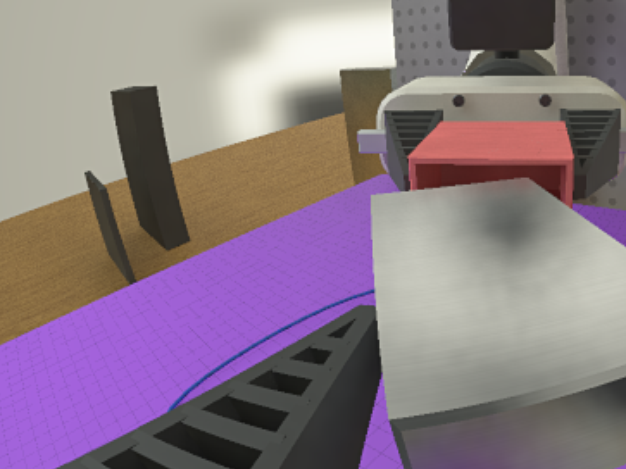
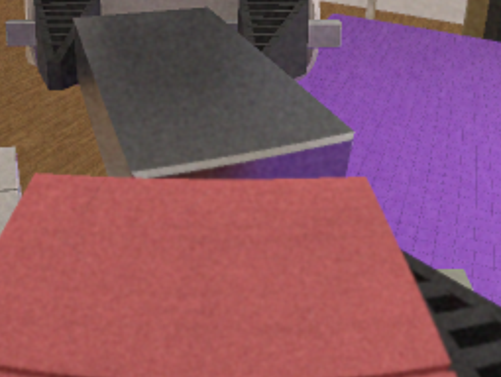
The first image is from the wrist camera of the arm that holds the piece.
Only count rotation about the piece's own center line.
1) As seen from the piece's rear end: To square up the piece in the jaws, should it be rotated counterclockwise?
No
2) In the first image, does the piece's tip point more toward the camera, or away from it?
Away
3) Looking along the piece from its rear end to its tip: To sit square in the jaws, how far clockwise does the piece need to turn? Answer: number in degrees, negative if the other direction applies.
2
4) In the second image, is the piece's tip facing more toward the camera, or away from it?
Toward
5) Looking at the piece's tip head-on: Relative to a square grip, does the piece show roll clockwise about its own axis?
Yes
